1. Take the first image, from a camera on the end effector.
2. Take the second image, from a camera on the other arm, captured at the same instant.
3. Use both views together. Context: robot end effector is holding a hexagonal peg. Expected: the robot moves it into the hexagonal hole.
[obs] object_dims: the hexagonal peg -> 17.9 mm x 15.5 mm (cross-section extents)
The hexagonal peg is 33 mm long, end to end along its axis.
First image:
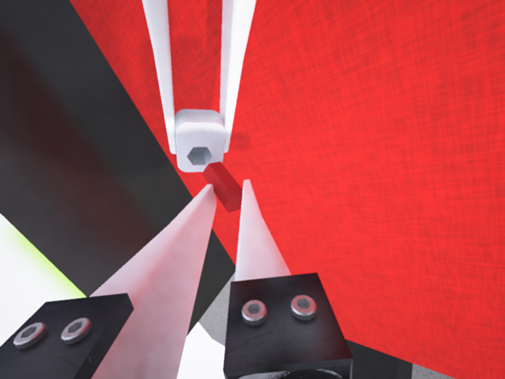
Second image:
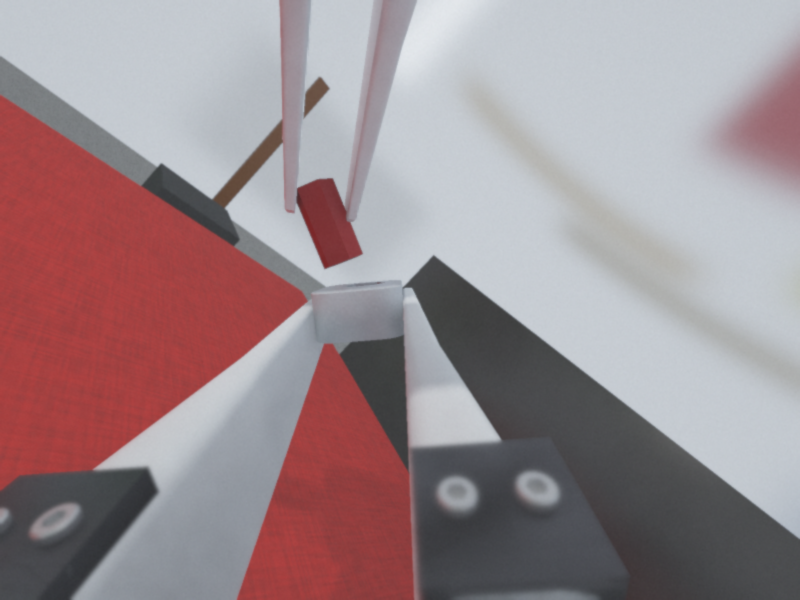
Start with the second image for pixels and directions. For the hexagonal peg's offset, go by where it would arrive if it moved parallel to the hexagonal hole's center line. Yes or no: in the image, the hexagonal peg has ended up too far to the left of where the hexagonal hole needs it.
Yes

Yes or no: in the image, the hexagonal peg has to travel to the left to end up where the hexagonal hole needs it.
No

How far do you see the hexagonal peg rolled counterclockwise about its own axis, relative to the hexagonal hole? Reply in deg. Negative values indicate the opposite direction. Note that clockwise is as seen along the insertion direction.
-3.1

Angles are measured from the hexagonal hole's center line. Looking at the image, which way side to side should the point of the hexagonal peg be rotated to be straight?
Left

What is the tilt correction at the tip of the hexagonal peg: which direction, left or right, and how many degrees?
Left, 16.2°

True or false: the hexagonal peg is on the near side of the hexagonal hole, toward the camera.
False

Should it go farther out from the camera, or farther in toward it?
Farther in toward the camera, 7.0 mm.
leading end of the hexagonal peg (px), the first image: [213, 171]
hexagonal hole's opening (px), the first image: [199, 156]
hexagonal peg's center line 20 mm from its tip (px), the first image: [226, 189]
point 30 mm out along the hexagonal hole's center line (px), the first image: [206, 186]
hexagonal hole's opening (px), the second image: [364, 284]
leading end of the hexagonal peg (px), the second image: [343, 261]
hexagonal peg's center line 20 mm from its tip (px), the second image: [325, 216]
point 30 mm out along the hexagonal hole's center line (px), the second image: [356, 208]
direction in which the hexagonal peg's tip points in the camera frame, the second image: [0.36, 0.92, 0.13]
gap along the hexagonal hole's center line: 9.7 mm
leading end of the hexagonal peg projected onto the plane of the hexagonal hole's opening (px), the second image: [346, 285]
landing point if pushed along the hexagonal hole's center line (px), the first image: [211, 162]

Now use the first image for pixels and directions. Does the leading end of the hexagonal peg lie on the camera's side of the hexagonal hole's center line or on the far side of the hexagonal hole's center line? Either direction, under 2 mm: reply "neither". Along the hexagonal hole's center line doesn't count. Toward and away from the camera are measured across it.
far side

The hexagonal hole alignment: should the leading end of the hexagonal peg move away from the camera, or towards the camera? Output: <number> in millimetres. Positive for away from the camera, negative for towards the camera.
-7.6
